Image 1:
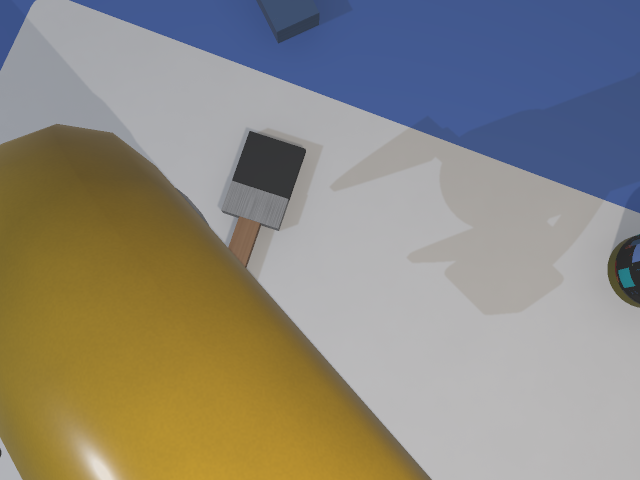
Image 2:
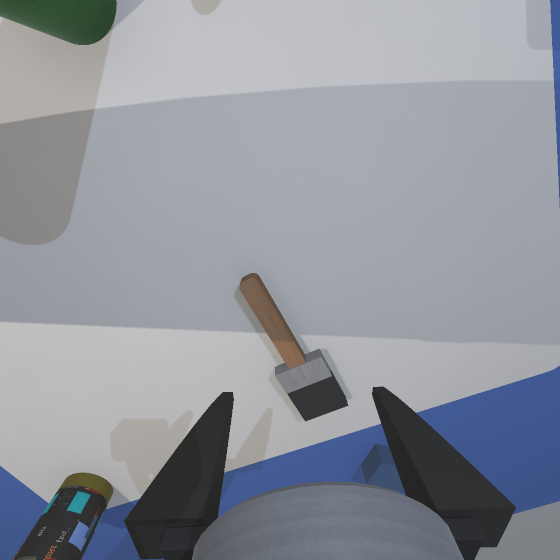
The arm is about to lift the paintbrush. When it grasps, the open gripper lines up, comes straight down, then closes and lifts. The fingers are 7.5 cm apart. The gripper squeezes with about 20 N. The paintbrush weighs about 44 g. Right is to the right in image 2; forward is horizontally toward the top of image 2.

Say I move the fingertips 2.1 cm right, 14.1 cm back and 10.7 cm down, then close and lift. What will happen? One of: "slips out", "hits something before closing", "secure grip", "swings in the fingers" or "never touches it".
slips out
